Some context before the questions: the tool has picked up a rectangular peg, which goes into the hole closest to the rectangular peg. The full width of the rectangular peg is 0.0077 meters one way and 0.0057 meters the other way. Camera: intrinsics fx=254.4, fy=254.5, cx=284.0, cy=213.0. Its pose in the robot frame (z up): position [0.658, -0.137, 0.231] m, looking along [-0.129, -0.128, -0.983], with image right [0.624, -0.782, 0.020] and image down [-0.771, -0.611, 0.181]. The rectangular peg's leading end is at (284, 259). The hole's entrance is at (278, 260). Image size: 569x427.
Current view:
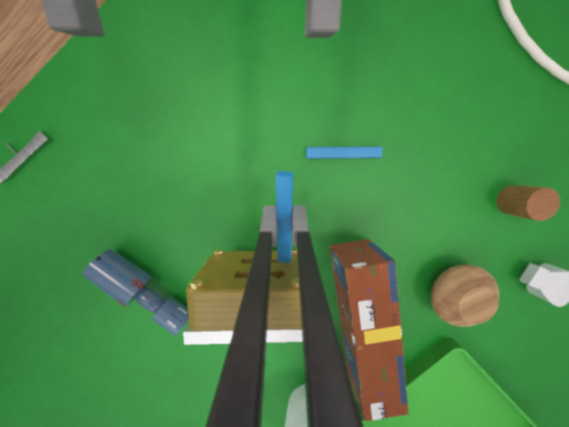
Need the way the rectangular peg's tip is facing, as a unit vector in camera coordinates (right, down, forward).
[0.00, 0.84, 0.54]
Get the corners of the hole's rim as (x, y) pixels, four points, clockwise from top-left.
(272, 258), (284, 258), (285, 261), (271, 262)
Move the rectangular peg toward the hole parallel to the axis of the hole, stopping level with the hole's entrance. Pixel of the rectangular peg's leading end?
(284, 261)
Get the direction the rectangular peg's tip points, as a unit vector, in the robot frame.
[-0.72, -0.58, -0.37]
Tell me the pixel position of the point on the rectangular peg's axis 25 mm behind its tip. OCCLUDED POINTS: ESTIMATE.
(284, 224)
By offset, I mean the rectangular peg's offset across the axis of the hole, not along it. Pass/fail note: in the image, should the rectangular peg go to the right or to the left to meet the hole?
To the left
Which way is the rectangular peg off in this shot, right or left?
It's off to the right.
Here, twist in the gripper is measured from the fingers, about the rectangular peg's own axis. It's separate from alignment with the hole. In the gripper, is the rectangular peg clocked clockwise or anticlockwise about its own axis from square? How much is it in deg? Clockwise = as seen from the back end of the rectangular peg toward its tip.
Unclear from this view: somewhere between 34 degrees clockwise and 3 degrees anticlockwise. A closer look or another angle would help.
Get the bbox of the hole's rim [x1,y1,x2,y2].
[271, 258, 285, 262]
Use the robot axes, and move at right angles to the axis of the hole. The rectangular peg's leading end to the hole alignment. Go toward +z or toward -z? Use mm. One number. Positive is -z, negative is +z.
2.4
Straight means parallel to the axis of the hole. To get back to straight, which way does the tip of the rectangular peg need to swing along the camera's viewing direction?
Toward the camera
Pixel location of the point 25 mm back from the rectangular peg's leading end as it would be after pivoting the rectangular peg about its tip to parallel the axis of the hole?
(284, 217)
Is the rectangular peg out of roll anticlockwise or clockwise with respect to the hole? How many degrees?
Hard to tell from this view: somewhere between 32 degrees clockwise and 4 degrees anticlockwise. I'd look again from closer, or from another side.
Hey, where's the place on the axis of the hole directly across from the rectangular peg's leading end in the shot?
(278, 257)
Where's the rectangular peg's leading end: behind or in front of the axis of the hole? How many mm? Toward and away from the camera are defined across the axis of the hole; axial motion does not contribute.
2.4 mm in front
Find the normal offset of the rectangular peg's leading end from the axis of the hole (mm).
4.4
